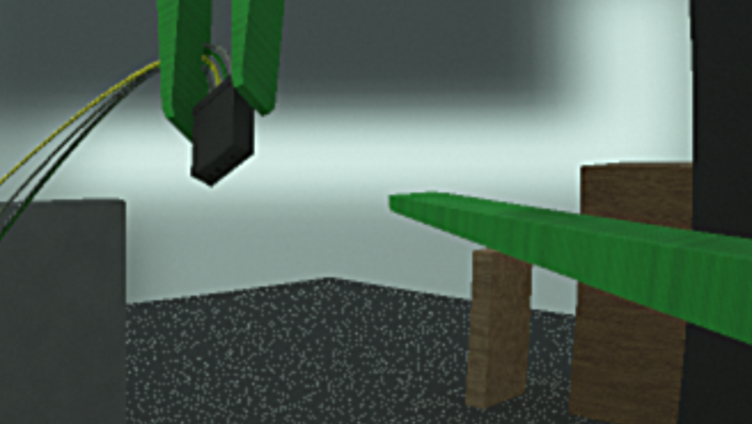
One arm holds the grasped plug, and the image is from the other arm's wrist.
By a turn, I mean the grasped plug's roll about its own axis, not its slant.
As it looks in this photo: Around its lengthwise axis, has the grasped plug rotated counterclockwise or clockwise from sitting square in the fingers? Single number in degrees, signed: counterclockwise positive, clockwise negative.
+17.2

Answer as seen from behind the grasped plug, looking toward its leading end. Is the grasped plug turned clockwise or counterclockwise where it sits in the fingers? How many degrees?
clockwise, 17.2 deg

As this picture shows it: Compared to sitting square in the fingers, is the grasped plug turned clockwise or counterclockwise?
counterclockwise
